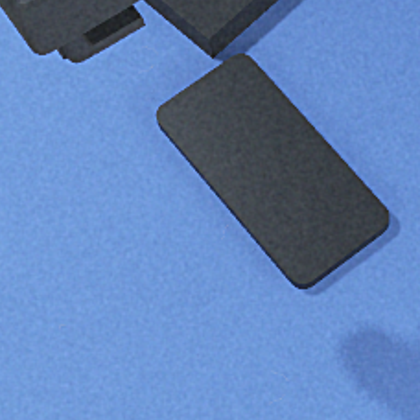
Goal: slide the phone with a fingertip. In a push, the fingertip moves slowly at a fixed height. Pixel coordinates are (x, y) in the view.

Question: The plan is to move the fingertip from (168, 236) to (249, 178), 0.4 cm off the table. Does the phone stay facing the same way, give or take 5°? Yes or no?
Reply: Yes

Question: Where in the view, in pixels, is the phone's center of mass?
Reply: (271, 167)
